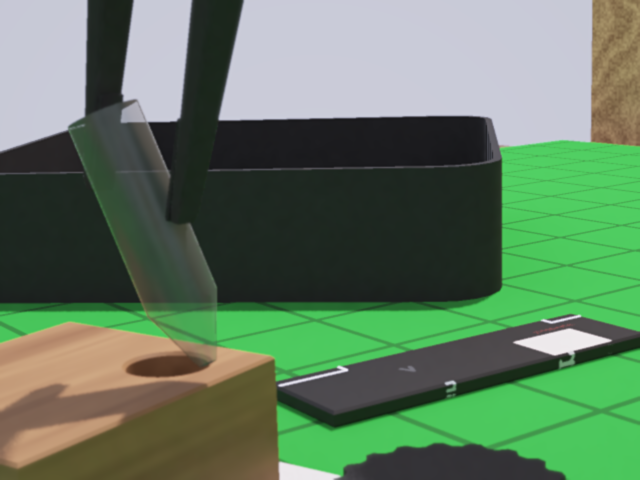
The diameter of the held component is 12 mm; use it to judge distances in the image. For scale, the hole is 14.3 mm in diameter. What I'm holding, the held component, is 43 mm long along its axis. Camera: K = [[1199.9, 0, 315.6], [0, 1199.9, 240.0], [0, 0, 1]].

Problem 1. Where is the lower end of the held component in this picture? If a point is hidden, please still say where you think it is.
(208, 363)
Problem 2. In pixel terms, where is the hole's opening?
(167, 363)
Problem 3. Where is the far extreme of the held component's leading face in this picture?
(208, 362)
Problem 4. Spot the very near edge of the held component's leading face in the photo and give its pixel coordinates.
(207, 364)
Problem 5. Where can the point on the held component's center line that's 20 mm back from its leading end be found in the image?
(159, 248)
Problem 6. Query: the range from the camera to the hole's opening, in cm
20.7 cm
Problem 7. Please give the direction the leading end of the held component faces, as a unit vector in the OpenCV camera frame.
[0.38, 0.92, 0.05]
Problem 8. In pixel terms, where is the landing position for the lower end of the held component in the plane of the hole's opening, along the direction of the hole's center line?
(209, 383)
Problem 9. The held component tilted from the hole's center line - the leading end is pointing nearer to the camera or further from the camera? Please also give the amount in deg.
Nearer, 10°
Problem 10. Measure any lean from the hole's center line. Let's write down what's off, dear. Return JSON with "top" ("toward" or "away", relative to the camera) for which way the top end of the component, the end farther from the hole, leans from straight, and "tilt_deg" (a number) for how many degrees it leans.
{"top": "away", "tilt_deg": 10}
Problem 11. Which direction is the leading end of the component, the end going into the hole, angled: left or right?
right
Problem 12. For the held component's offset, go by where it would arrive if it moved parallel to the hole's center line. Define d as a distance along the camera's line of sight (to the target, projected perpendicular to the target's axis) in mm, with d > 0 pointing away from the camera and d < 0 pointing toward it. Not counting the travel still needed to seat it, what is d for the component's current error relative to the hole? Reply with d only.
-12
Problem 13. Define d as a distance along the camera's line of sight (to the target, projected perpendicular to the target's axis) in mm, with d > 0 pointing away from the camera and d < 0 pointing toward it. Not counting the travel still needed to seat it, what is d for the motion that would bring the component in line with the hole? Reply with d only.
12
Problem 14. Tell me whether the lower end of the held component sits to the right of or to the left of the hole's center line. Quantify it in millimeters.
Right, 7 mm
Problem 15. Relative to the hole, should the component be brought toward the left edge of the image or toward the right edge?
It should be brought toward the left edge.
